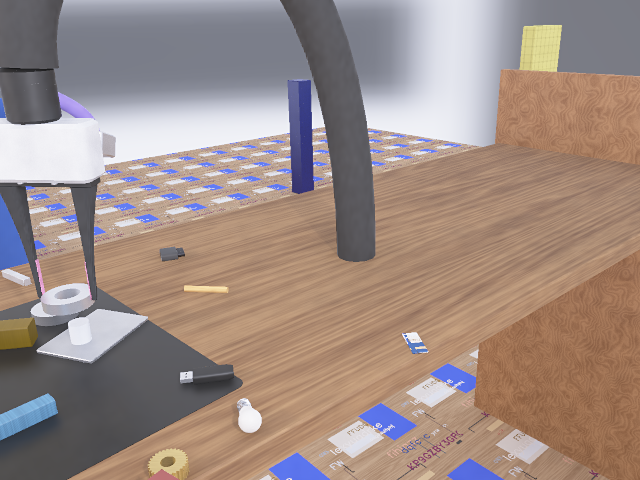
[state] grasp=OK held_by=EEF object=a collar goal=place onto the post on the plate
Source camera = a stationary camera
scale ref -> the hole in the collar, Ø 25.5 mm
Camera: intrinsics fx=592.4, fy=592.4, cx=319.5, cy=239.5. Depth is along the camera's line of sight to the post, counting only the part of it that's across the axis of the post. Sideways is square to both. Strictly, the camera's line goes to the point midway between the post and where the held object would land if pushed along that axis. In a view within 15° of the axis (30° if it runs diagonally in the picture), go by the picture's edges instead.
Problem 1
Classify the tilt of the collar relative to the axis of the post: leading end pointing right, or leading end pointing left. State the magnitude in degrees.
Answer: 1° right

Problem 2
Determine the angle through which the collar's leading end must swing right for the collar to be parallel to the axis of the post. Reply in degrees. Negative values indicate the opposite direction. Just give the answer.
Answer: -1
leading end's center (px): [69, 304]
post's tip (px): [78, 322]
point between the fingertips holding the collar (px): [68, 298]
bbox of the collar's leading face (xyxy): [43, 293, 95, 315]
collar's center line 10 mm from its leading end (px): [67, 295]
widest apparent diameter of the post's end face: 21 px
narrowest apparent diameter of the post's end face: 8 px
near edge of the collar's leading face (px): [71, 314]
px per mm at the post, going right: 1.0
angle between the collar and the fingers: 1°
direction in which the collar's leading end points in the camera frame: [0.04, 0.94, 0.35]
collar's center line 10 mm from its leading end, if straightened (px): [67, 295]
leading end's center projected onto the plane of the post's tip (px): [73, 322]
